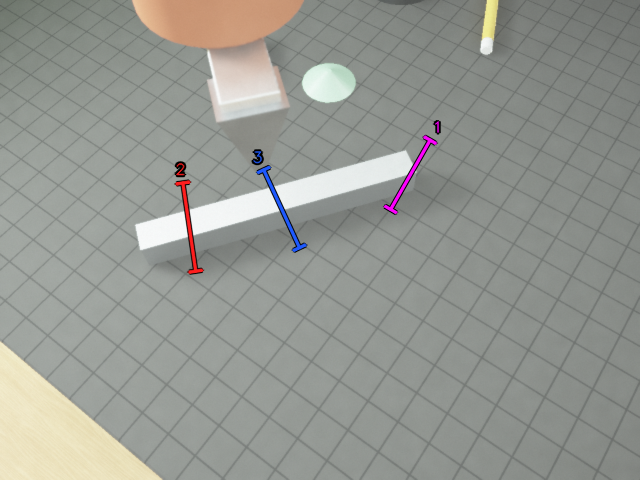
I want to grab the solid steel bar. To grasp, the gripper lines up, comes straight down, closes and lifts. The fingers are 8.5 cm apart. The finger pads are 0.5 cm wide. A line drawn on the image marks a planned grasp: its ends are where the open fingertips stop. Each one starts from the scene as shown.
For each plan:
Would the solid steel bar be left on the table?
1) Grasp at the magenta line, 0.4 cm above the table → Yes
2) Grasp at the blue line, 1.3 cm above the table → No
